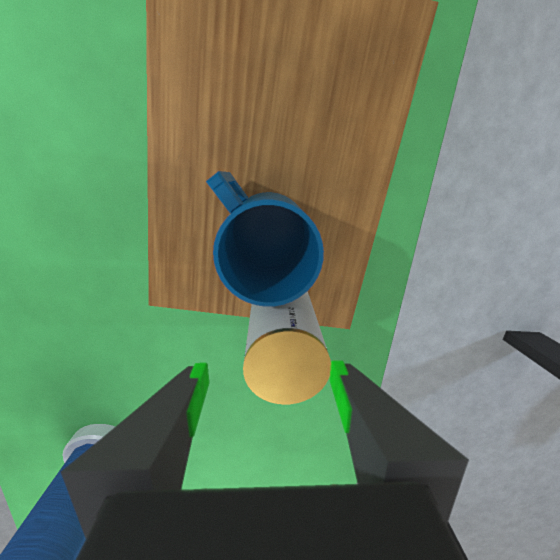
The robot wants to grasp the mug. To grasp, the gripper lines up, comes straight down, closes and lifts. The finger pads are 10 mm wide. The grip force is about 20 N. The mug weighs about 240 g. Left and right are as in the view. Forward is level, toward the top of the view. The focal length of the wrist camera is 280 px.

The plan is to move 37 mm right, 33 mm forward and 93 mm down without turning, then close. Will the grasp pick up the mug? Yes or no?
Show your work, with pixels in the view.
Open fingertips: (276, 258) and (355, 258)
Their height above the table: 84 mm
Way in: clear.
The fingers overlap it by 12 mm from their tips.
Width at the pads: 4 mm
Once gripped, the pads press on it head-on.
Weight: about 240 g
Center of mass: (264, 235), 44 mm horizontally from the middle of where it's gripped
The pads can hold that.
Answer: Yes

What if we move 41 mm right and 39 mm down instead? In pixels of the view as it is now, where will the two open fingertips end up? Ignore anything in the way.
(285, 331) and (380, 330)

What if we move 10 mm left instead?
(189, 373) and (311, 371)
